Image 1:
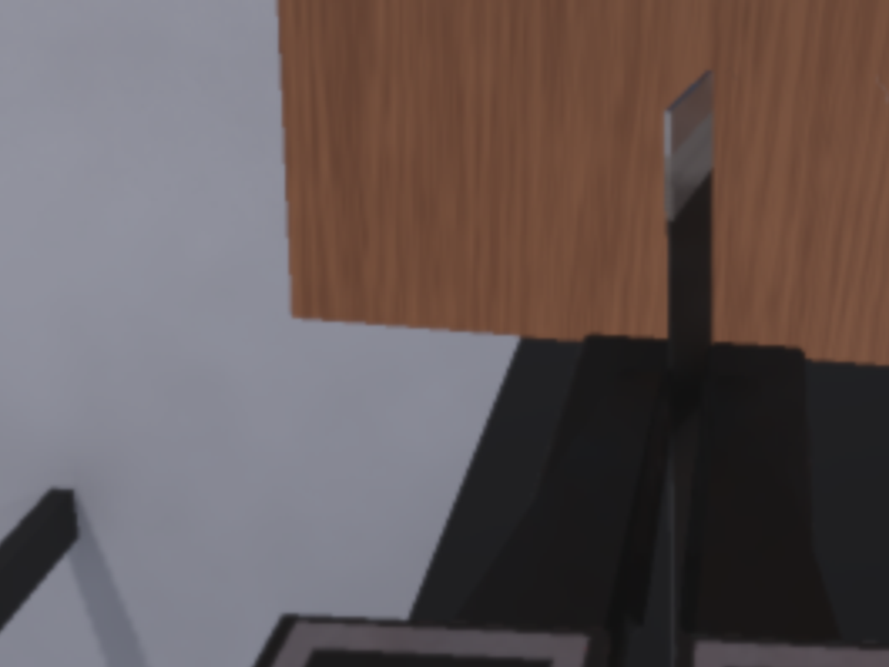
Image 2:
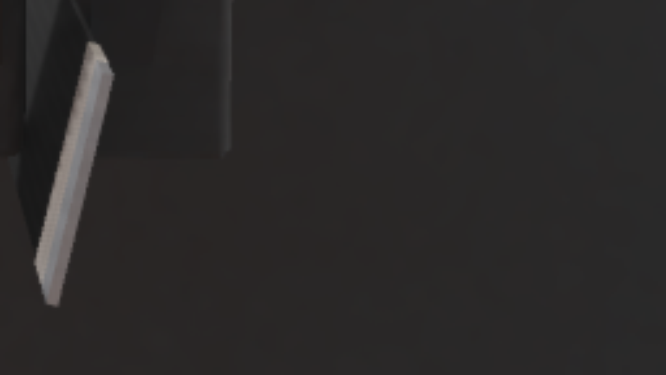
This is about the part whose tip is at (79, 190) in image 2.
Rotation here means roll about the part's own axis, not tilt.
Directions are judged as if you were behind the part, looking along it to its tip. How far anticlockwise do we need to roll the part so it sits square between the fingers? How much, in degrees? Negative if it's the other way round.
-13
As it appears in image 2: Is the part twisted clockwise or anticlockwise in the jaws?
Clockwise
